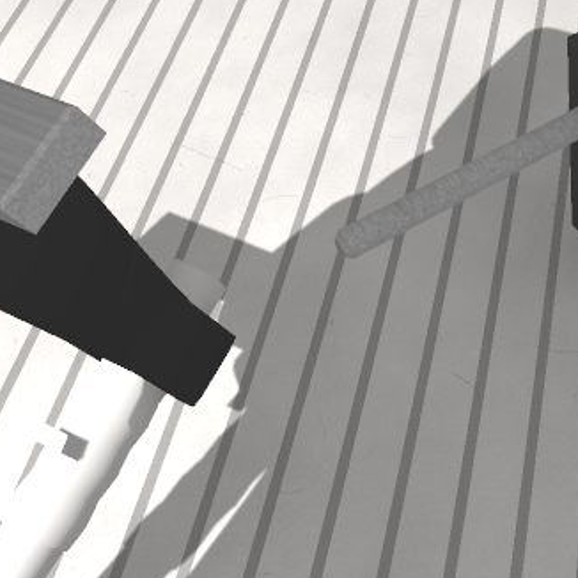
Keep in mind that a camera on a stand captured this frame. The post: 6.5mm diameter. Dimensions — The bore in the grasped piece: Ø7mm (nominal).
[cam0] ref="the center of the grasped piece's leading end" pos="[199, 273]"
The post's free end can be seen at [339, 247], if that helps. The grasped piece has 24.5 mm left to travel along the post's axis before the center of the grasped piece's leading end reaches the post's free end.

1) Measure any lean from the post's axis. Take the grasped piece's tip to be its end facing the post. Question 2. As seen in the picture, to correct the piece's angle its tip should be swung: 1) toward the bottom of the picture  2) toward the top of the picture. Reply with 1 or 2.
1

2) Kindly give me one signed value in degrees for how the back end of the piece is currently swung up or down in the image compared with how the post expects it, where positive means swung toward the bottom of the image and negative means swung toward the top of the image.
+31°

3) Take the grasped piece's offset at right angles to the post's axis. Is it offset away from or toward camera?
Away

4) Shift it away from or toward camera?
Toward

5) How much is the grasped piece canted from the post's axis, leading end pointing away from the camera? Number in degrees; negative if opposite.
1

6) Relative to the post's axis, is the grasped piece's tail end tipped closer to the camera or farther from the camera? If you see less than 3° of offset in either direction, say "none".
none

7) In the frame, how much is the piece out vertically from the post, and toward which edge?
8.0 mm, toward the top edge

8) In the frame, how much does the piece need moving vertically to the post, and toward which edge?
8.0 mm, toward the bottom edge

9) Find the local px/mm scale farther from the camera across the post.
1.2

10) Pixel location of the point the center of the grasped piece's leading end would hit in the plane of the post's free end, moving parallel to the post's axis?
[313, 216]

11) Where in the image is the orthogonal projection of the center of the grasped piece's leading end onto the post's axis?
[224, 307]
